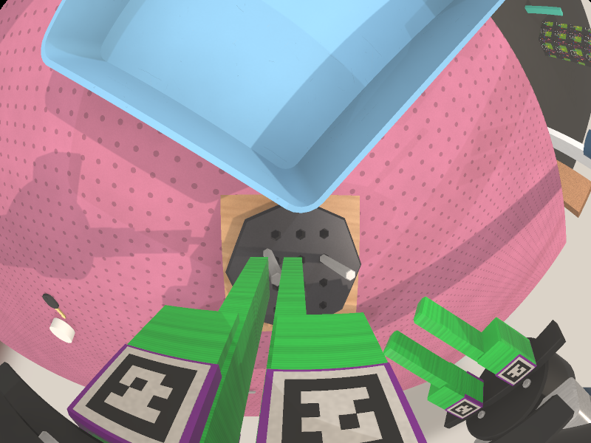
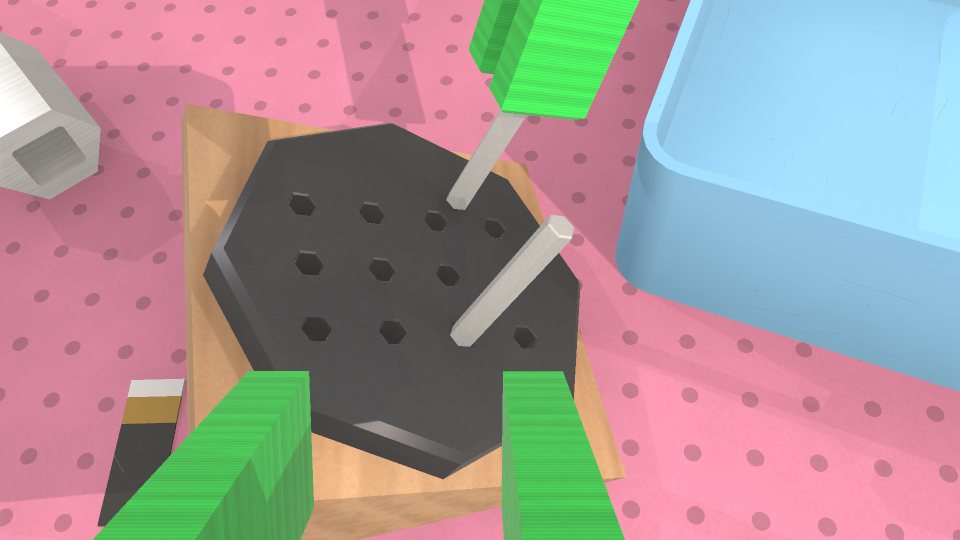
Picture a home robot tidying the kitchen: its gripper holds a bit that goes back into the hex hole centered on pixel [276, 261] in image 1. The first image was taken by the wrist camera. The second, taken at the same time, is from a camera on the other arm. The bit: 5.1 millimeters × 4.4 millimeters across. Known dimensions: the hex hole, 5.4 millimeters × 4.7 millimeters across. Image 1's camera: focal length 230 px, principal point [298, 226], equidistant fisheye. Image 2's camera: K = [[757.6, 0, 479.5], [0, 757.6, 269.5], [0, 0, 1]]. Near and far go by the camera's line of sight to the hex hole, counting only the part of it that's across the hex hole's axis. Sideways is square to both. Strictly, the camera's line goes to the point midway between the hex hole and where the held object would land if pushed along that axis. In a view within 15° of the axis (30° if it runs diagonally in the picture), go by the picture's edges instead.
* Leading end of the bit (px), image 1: [267, 253]
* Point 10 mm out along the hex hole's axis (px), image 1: [278, 265]
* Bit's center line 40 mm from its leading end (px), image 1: [277, 278]
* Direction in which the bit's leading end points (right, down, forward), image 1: [-0.21, -0.12, 0.97]
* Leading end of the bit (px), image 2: [456, 201]
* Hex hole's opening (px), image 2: [436, 221]
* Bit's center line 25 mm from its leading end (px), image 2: [508, 119]
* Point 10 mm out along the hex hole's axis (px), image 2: [458, 190]
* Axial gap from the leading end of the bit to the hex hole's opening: 1.4 mm
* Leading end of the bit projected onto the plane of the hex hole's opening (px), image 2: [453, 206]
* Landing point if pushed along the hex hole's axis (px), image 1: [267, 252]
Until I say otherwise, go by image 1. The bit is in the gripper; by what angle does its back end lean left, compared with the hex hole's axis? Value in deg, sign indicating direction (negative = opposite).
0.0
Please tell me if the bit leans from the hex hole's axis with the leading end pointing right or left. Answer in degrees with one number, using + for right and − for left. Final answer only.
0.0
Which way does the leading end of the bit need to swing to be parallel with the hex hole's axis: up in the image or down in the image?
Down
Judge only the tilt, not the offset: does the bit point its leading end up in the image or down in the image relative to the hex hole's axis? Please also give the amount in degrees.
Up, 3.0°
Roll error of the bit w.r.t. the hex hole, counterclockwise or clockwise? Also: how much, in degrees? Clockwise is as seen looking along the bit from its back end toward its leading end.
0.0°
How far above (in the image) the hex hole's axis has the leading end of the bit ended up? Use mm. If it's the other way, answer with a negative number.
5.0
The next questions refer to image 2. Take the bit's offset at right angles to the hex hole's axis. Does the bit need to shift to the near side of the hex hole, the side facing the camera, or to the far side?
near
